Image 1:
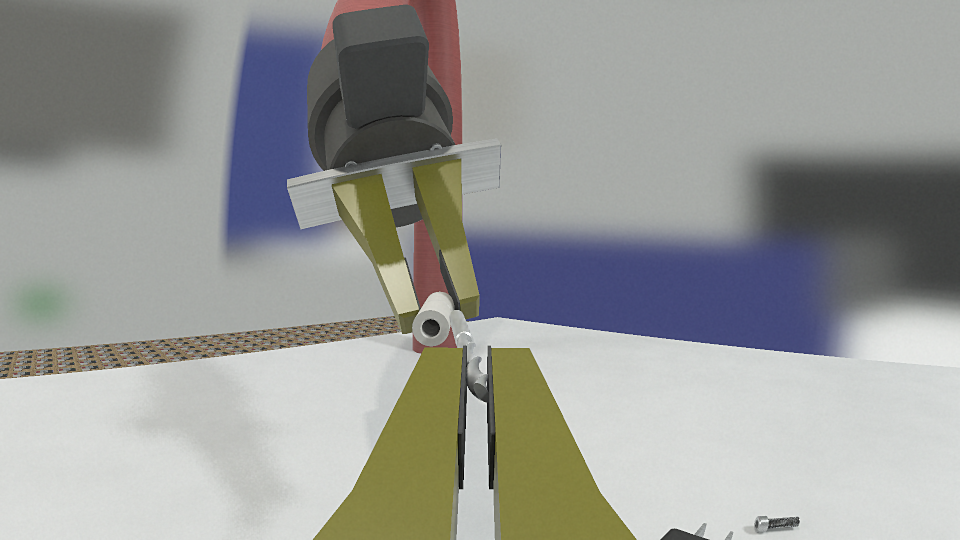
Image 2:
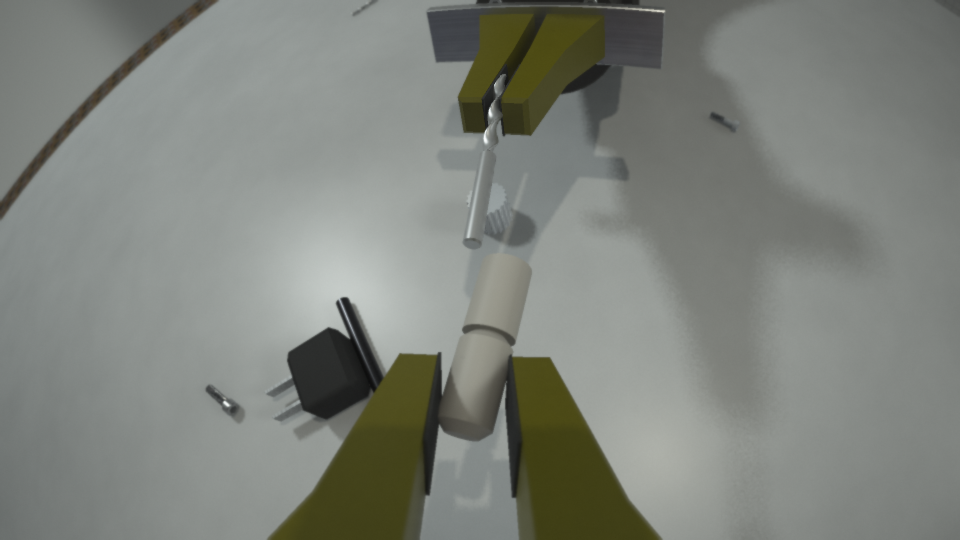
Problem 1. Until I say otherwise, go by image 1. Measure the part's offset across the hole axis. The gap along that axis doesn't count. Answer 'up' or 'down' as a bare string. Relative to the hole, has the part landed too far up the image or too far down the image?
up
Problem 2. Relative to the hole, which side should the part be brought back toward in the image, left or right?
Left
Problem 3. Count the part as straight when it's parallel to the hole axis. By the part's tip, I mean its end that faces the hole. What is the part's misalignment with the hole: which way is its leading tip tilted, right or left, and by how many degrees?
Left, 6.5 degrees
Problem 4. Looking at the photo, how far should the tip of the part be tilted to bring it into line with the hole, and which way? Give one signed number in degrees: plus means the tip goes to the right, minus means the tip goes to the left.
6.5°
